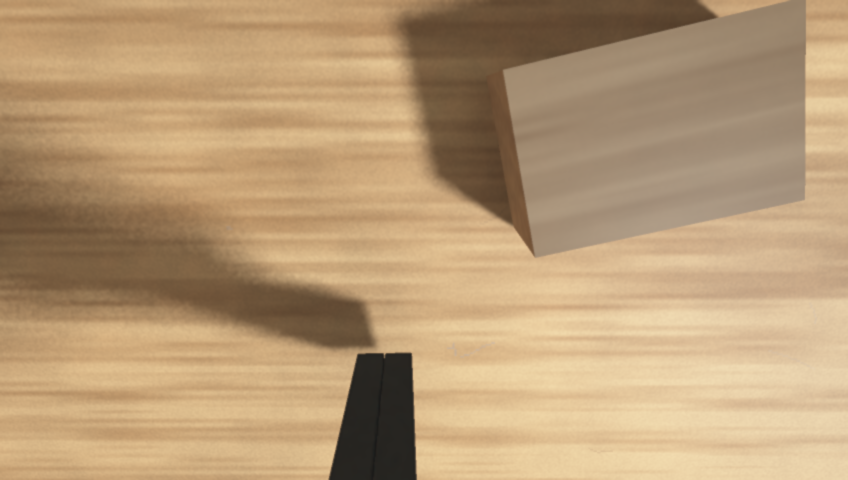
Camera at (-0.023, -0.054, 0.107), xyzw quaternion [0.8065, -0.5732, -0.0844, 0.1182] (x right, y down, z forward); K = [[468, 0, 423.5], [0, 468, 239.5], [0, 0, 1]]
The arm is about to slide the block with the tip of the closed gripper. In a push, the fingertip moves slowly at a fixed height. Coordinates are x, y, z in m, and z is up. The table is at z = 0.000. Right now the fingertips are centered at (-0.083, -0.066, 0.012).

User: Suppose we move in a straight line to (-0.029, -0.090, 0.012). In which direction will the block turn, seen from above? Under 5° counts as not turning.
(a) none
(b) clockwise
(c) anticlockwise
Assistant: a

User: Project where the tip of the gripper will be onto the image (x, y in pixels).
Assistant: (577, 188)

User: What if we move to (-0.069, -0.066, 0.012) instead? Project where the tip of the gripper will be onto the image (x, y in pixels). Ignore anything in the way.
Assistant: (405, 321)

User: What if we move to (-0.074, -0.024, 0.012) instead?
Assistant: (215, 283)
